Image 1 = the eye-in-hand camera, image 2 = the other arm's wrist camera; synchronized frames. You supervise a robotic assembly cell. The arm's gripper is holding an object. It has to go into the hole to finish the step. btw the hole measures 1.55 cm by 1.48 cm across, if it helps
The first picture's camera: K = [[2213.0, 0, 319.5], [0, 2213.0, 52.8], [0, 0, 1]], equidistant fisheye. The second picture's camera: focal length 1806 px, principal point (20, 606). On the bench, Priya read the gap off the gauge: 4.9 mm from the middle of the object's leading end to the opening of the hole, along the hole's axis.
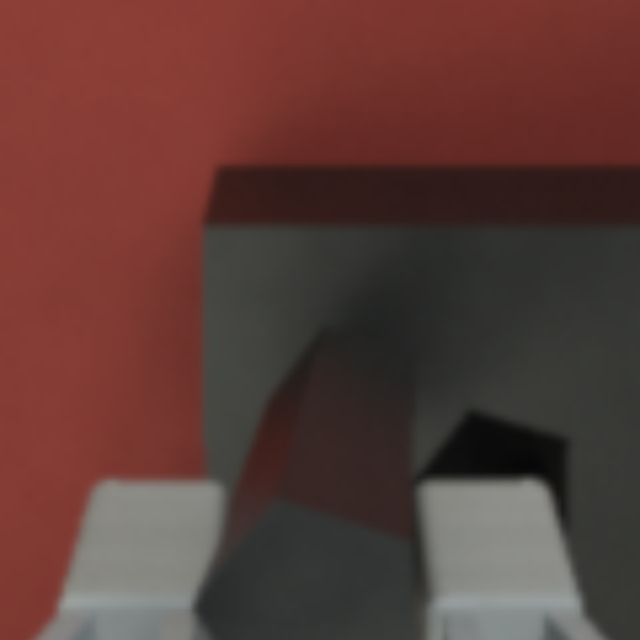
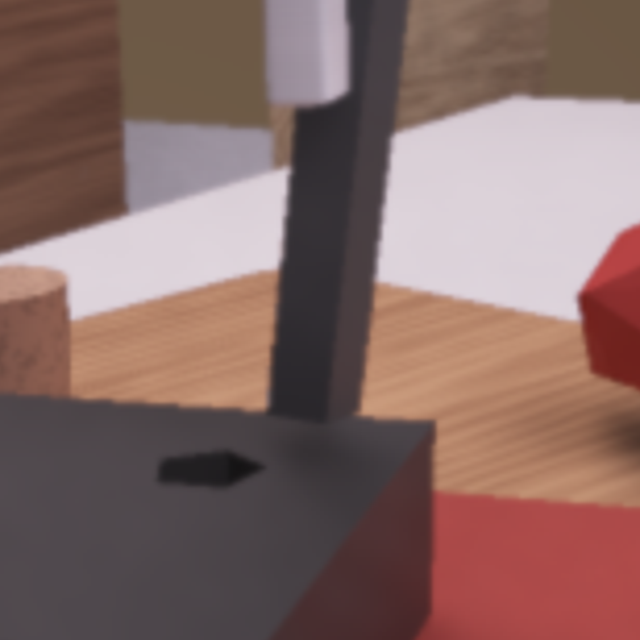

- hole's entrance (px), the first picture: (495, 489)
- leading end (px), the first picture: (348, 400)
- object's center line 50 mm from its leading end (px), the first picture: (325, 540)
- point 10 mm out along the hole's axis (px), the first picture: (504, 526)
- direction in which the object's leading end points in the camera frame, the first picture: [0.04, -0.03, 1.00]
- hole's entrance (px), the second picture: (207, 469)
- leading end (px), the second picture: (308, 408)
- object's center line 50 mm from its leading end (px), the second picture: (349, 27)
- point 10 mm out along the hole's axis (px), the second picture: (204, 397)
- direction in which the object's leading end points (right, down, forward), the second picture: [-0.04, 0.91, 0.40]
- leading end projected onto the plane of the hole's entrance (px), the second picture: (308, 442)
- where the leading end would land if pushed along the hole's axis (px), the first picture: (348, 385)
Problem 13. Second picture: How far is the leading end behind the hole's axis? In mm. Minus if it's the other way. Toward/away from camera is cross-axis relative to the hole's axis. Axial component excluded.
10
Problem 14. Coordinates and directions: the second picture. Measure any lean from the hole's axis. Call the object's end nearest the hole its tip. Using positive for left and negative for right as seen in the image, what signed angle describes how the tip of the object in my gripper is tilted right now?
6°
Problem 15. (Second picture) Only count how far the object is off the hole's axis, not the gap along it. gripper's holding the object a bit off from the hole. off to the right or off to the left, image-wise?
to the right
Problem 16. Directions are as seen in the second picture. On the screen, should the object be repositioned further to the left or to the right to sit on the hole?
It should be repositioned further to the left.
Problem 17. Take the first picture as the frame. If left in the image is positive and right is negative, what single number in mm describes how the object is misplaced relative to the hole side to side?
+12 mm
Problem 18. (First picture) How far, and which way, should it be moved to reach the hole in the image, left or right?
12 mm right
